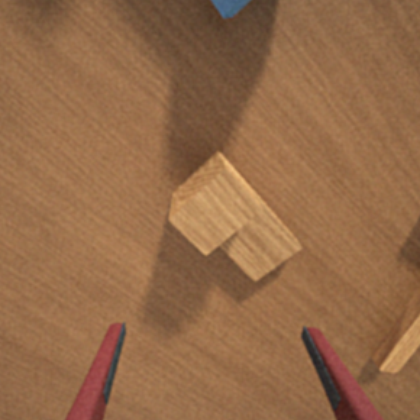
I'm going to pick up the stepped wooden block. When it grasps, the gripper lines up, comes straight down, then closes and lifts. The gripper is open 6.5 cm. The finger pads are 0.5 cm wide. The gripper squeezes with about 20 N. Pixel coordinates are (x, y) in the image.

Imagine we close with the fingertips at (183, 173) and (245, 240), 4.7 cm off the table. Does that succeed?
Yes
